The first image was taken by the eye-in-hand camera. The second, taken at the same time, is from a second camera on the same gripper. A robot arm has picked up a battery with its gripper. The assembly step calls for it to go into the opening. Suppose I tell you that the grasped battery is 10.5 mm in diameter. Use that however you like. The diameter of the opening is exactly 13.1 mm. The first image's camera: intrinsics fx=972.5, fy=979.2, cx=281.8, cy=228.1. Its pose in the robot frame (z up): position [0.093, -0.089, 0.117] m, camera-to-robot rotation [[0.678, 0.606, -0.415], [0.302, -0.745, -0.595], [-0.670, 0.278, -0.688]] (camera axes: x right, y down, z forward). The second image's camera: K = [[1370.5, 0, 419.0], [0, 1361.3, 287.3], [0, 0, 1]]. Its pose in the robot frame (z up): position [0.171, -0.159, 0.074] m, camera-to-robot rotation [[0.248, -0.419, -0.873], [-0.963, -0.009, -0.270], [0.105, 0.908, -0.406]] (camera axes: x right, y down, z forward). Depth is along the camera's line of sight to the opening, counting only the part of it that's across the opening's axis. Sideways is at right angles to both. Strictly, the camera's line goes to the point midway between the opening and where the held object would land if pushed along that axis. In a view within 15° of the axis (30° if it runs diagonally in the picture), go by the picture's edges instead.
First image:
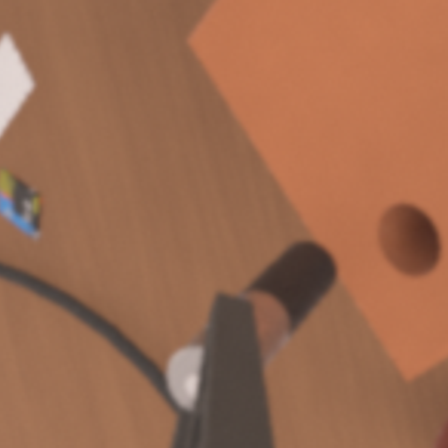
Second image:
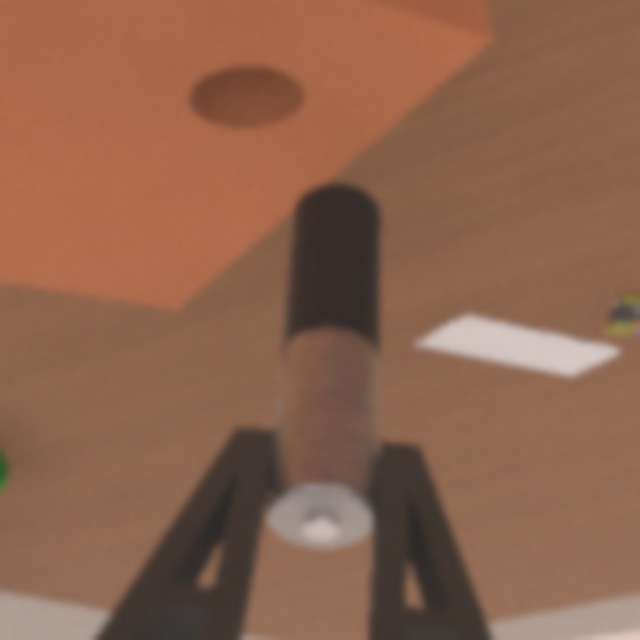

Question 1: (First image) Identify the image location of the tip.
(309, 267)
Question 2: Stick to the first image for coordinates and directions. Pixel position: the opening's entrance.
(408, 240)
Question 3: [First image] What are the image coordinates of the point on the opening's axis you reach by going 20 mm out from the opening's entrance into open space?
(333, 277)
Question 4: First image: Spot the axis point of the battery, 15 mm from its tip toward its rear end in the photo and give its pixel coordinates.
(278, 301)
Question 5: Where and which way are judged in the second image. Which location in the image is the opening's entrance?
(247, 98)
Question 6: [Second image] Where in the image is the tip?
(337, 213)
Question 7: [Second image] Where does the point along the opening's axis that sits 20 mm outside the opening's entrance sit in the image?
(257, 257)
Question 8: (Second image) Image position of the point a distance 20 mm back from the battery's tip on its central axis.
(331, 337)
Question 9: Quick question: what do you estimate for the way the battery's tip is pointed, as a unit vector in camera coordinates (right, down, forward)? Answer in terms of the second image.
[-0.01, -0.71, 0.70]
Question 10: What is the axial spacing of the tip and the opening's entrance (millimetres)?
9
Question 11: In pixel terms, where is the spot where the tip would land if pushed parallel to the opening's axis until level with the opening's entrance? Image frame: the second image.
(331, 149)
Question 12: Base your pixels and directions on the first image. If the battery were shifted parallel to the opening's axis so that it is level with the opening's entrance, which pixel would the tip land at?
(341, 252)
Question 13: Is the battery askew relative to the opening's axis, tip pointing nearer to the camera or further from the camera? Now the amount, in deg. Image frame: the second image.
20° further
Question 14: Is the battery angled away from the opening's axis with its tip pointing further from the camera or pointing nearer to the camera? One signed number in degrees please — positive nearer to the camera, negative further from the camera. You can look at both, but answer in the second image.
-20
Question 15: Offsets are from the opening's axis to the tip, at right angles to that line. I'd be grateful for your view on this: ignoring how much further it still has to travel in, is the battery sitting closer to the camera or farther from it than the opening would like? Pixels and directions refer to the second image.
farther
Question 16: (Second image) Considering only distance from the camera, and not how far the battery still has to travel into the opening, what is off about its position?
It is too far from the camera
